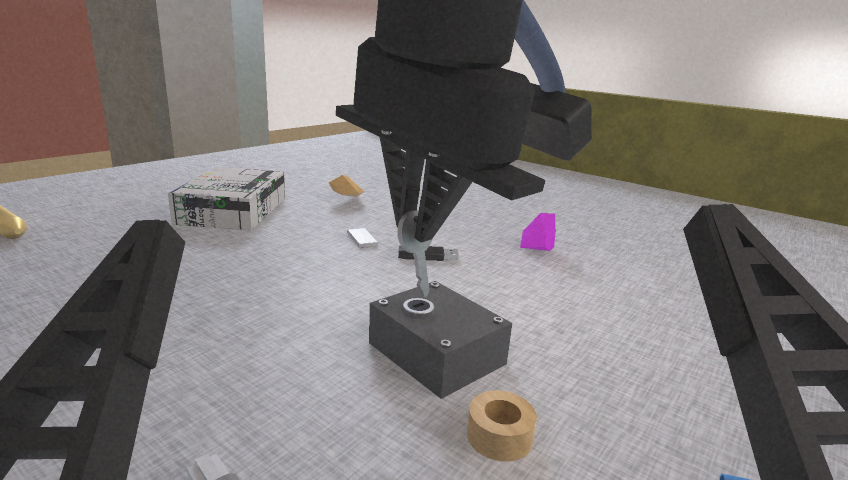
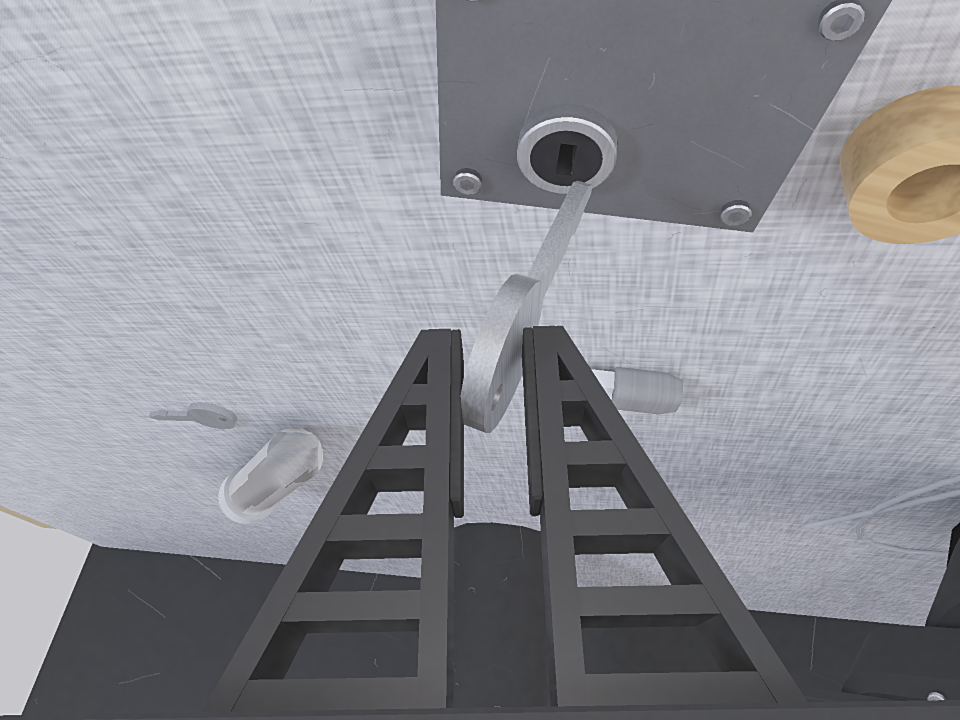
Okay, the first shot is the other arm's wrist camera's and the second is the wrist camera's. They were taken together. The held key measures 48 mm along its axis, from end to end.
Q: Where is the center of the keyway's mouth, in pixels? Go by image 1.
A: (418, 305)
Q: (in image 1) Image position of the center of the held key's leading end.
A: (424, 296)
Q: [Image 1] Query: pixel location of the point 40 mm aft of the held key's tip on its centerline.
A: (414, 224)
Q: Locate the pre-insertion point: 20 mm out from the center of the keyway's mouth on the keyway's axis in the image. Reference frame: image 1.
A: (420, 272)
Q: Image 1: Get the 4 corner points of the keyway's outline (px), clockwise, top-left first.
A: (412, 306), (421, 302), (425, 304), (415, 308)
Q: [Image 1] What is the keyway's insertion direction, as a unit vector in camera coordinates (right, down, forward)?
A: [-0.05, 0.93, 0.36]
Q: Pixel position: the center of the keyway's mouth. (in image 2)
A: (565, 159)
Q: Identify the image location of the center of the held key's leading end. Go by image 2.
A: (584, 187)
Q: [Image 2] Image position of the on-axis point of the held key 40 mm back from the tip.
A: (493, 376)
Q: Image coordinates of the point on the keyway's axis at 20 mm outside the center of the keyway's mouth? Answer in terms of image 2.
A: (558, 248)
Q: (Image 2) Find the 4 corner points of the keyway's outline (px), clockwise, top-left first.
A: (560, 143), (577, 145), (571, 175), (555, 173)
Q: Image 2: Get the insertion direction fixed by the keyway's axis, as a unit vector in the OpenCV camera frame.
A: [0.13, -0.86, 0.49]
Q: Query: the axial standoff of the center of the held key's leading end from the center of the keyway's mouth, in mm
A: 6.6 mm
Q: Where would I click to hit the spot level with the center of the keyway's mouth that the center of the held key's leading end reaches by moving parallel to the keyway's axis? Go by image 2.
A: (586, 159)
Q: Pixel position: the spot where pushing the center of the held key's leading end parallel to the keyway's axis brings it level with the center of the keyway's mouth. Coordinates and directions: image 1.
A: (423, 307)
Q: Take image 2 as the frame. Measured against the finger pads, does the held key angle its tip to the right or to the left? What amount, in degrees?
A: right, 24°
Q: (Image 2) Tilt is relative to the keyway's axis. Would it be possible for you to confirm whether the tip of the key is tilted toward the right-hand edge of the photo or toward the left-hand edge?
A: It is tilted toward the right-hand edge.
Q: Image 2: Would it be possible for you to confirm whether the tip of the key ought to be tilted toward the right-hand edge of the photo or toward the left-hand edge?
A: It ought to be tilted toward the left-hand edge.
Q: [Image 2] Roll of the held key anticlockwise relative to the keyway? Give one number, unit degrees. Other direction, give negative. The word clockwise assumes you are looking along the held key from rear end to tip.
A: 4
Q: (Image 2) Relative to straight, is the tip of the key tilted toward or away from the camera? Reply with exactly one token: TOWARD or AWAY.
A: AWAY
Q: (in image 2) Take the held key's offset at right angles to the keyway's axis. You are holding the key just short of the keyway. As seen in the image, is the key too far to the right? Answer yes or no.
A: Yes
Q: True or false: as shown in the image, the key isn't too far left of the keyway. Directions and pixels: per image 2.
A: True
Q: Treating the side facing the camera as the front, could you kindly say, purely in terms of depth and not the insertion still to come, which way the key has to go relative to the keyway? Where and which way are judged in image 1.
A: Toward the back
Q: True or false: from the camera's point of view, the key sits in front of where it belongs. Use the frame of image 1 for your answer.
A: True
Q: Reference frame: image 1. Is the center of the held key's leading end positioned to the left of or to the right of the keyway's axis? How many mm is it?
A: right, 2.7 mm
